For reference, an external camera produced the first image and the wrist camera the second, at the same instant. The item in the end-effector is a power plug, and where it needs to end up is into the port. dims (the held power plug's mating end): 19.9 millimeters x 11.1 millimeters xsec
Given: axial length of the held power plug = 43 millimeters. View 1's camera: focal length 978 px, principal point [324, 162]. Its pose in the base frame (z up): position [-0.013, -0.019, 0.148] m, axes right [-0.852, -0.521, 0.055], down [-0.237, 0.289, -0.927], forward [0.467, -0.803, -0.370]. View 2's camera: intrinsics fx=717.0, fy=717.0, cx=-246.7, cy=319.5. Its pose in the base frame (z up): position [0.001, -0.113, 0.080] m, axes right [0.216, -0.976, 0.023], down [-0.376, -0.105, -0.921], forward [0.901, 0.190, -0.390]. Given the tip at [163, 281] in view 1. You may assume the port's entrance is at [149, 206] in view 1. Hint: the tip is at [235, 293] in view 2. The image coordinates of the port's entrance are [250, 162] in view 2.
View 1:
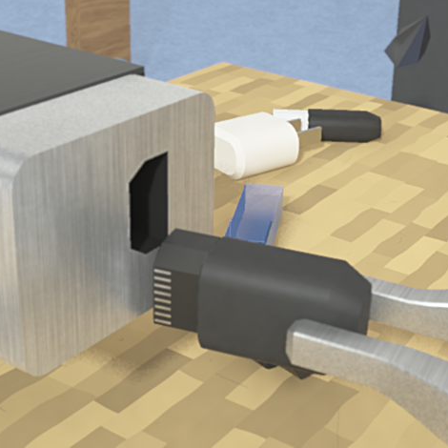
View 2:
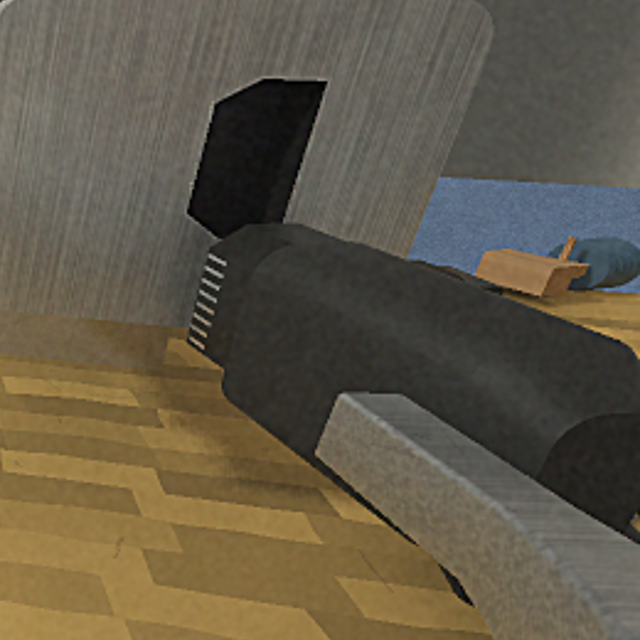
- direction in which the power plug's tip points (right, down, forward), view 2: [-0.06, -0.41, 0.91]
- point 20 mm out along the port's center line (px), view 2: [327, 196]
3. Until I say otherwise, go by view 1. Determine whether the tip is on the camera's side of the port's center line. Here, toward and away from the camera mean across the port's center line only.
no
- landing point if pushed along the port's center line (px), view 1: [156, 278]
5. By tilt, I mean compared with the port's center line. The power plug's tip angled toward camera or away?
toward
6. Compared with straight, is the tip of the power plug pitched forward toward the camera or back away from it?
The tip is pitched forward toward the camera.
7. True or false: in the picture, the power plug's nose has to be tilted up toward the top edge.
True
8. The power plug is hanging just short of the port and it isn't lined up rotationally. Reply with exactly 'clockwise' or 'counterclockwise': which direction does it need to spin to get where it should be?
clockwise
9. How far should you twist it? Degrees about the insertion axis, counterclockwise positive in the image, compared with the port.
-3
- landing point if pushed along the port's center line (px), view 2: [229, 288]
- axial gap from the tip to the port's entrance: 2 mm
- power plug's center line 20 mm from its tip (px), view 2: [356, 361]
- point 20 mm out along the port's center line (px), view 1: [229, 233]
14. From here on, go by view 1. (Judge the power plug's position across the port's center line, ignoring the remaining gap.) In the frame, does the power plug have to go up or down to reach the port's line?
It has to go up in the frame.
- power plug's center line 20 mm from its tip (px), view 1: [254, 300]
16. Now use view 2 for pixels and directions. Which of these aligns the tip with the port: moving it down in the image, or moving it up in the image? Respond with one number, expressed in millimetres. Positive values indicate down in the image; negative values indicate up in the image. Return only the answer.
-17
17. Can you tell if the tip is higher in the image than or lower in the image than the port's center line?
lower
